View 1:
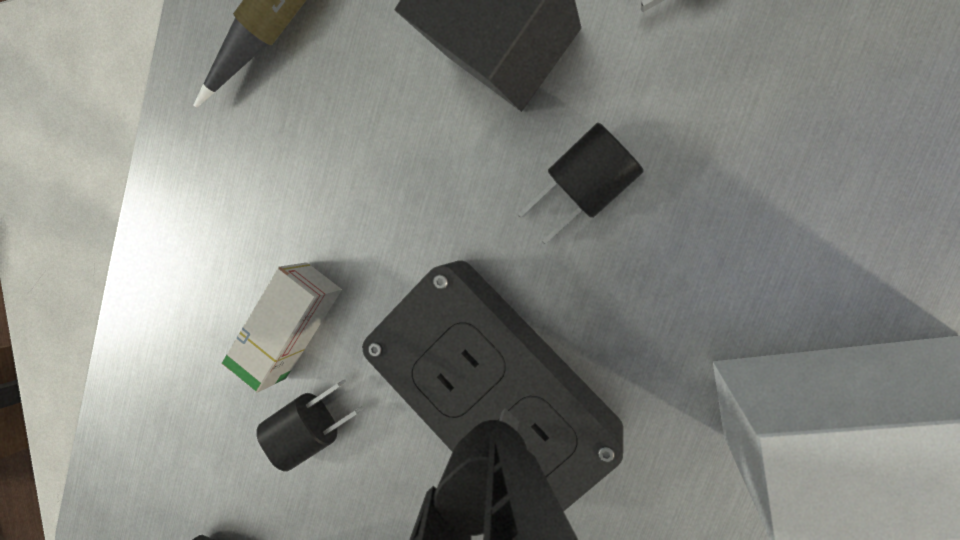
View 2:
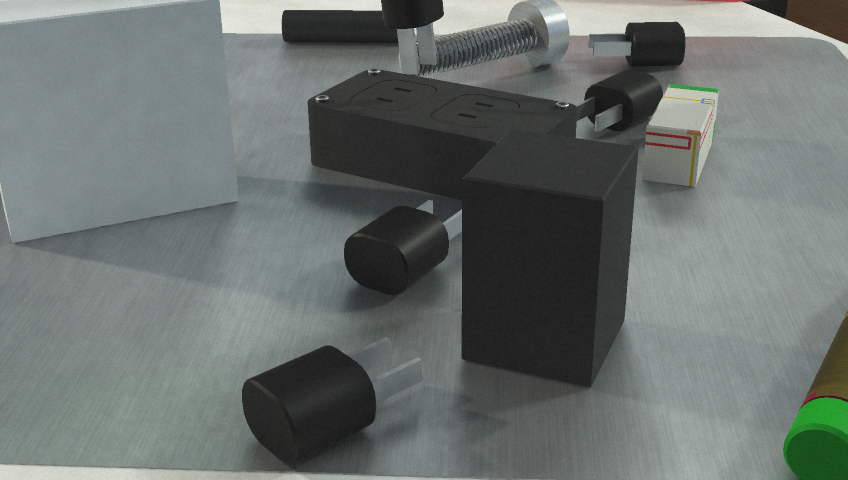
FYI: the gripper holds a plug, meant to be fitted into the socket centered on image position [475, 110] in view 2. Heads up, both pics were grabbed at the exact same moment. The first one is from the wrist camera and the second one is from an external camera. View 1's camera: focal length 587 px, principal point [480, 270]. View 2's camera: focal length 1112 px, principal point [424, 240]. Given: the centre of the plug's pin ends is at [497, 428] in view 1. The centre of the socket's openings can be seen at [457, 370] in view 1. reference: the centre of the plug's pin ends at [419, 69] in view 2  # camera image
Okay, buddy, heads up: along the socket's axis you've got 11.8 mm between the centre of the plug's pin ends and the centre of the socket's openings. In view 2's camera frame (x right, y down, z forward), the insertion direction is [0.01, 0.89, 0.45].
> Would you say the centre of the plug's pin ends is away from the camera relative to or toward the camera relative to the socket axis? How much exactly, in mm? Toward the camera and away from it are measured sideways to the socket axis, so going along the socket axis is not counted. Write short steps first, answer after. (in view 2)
View 2: tip at [419, 69], socket at [475, 110]
View 1: tip at [497, 428], socket at [457, 370]
Let g be the gap along the axis, d the offset away from view 2's camera, and s the offset to the right in view 2
s ≈ -20.0 mm
In view 2 it looks 14.4 mm out along the axis: 0.94 g + 0.35 d + 0.01 s = 14.4
In view 1 it looks 3.1 mm out along the axis: 0.37 g + 0.8 d + 0.47 s = 3.1
Solving: g = 11.7 mm, d = 10.2 mm
Final answer: Away, 10.2 mm
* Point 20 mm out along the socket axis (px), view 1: [440, 386]
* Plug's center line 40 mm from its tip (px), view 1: [476, 495]
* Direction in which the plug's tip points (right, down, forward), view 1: [0.16, -0.17, 0.97]
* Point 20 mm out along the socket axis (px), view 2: [476, 56]
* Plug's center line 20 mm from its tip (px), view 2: [413, 14]
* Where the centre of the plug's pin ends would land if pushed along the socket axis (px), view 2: [420, 100]
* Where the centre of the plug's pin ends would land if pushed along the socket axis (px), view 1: [504, 416]
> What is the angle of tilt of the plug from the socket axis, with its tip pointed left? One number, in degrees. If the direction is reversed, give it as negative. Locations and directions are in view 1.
5
